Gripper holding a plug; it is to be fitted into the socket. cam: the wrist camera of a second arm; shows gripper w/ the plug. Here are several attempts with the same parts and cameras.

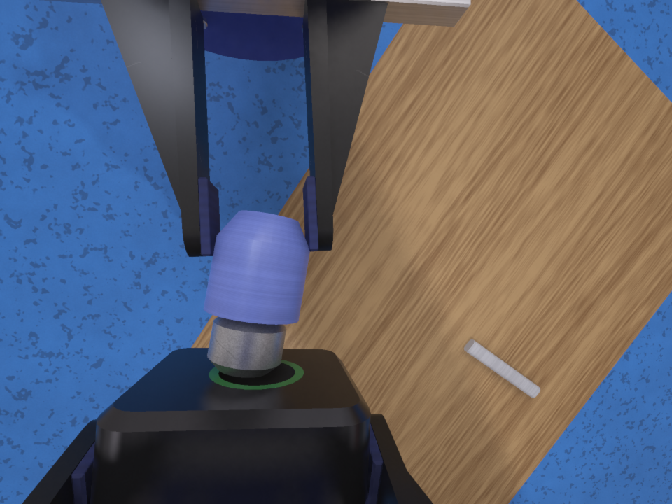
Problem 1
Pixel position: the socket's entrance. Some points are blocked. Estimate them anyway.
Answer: x=257, y=371

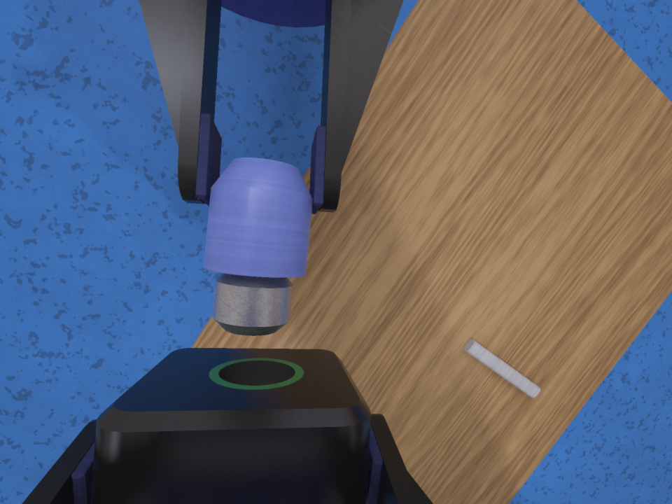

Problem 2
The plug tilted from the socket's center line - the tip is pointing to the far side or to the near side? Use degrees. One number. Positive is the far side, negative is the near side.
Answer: 3

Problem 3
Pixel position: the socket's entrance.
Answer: x=257, y=371

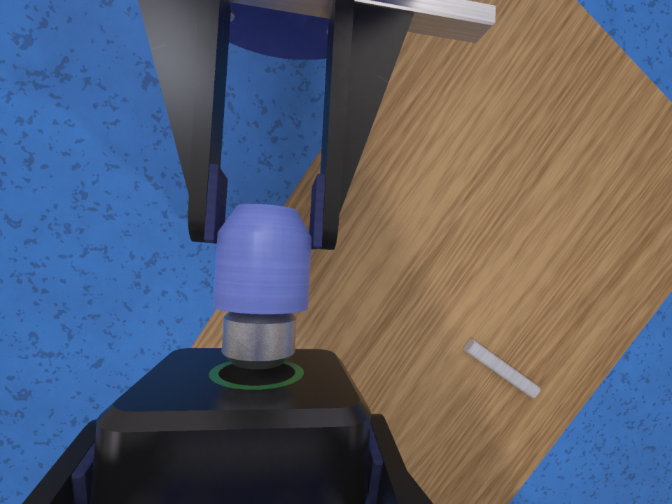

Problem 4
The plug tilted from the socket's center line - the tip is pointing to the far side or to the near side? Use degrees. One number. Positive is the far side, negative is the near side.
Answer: 0

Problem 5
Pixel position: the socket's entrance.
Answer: x=257, y=371

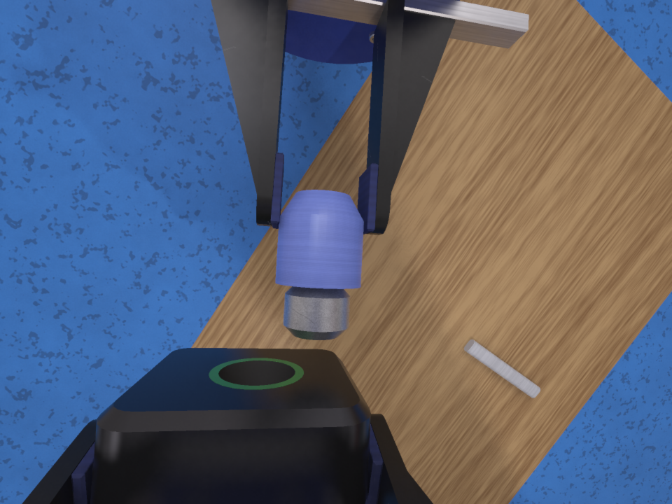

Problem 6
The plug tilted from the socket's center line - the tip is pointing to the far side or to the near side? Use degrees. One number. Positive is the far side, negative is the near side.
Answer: 0

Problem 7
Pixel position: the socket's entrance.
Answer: x=257, y=371

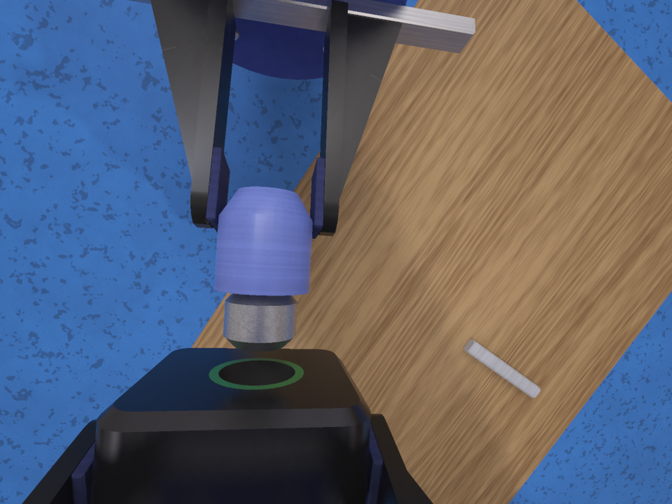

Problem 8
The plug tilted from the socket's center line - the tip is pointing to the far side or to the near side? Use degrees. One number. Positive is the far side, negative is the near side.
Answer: 0

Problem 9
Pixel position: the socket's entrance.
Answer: x=257, y=371
